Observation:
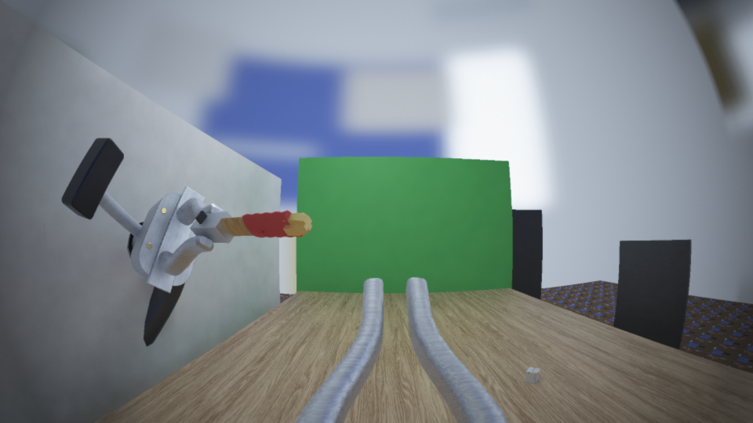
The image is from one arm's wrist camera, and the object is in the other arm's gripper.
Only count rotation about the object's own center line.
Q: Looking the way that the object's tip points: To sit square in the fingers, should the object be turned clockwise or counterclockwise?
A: Clockwise

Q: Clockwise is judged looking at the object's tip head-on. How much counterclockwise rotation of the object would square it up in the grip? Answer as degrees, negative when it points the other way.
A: 16

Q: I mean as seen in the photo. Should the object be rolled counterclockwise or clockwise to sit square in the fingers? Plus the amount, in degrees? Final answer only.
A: Counterclockwise, 16 degrees
